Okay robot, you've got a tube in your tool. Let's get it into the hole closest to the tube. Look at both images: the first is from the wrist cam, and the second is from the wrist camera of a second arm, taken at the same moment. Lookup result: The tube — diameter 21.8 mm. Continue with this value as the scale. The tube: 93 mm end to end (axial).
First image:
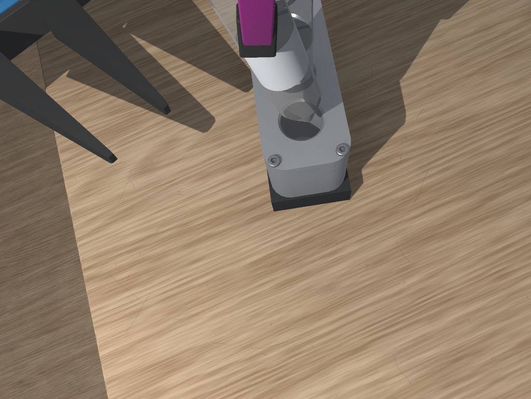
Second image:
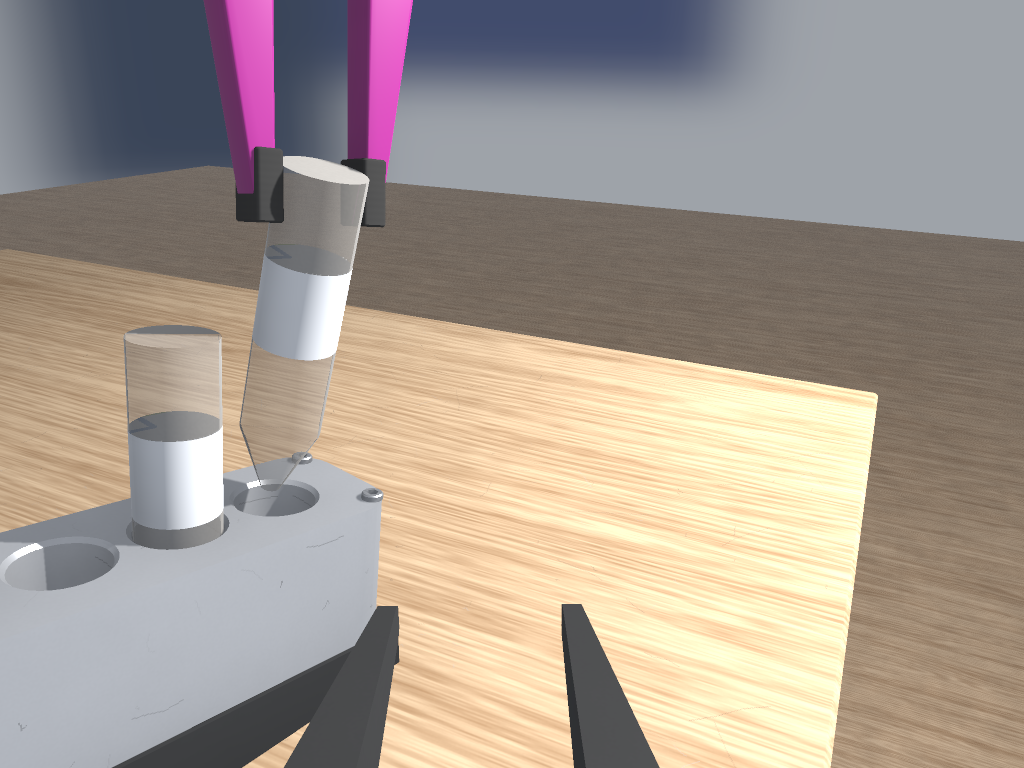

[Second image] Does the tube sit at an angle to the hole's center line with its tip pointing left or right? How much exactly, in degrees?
7° left
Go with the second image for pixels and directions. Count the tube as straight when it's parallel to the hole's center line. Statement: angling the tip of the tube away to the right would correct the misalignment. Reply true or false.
true
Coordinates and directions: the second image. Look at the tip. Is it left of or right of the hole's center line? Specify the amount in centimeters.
0.1 cm left
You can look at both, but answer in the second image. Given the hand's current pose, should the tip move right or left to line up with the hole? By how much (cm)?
0.1 cm right
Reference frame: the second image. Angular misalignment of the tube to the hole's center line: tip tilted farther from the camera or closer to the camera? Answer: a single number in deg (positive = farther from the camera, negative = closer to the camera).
+10
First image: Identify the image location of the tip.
(307, 117)
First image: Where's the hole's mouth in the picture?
(301, 119)
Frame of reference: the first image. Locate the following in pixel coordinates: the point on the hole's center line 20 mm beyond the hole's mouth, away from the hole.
(300, 98)
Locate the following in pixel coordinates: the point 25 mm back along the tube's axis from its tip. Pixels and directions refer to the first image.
(295, 92)
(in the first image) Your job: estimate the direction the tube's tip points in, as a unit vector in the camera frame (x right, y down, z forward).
[0.32, 0.26, 0.91]
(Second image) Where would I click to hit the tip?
(270, 485)
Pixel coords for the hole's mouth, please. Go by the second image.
(275, 496)
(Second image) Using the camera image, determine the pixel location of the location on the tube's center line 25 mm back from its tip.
(283, 410)
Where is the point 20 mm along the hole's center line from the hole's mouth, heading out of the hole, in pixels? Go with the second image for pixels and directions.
(275, 431)
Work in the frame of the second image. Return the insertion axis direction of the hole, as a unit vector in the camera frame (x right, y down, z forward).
[-0.09, 0.95, 0.29]
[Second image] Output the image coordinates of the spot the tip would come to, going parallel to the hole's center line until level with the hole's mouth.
(270, 492)
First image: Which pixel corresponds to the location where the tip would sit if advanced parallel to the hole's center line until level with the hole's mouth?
(307, 119)
